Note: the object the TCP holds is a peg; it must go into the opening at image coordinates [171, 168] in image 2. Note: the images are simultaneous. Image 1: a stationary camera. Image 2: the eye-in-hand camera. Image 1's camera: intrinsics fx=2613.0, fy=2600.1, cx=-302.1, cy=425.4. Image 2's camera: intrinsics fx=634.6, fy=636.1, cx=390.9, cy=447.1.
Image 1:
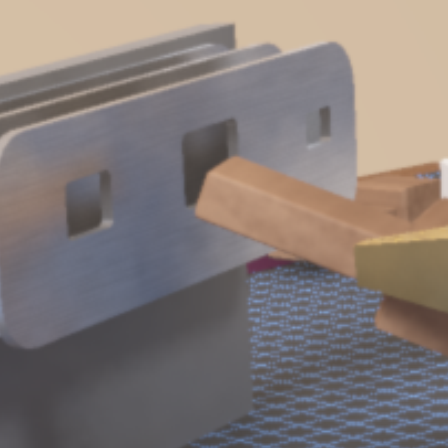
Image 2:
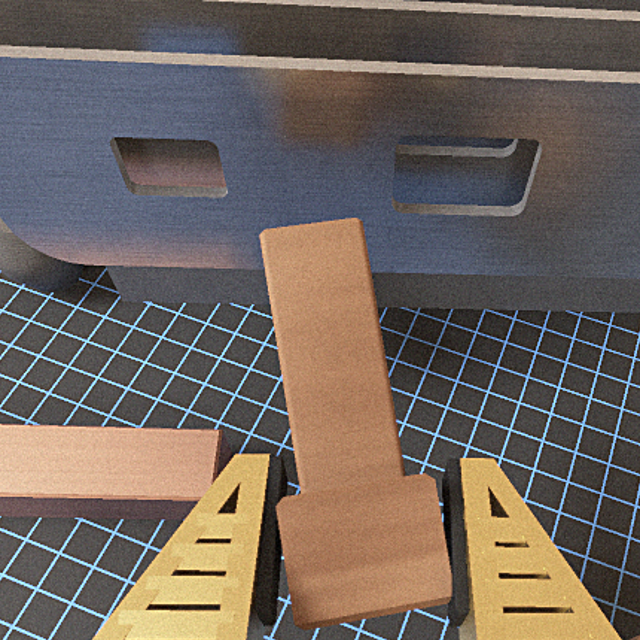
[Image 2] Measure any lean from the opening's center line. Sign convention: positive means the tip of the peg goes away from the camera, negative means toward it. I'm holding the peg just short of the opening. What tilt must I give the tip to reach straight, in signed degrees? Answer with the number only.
19

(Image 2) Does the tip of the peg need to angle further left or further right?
Further right

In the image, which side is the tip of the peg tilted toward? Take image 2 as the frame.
Left

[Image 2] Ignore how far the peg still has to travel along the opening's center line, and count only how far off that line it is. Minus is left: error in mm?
20.5 mm

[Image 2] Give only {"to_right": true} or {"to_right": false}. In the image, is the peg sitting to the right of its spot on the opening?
{"to_right": true}
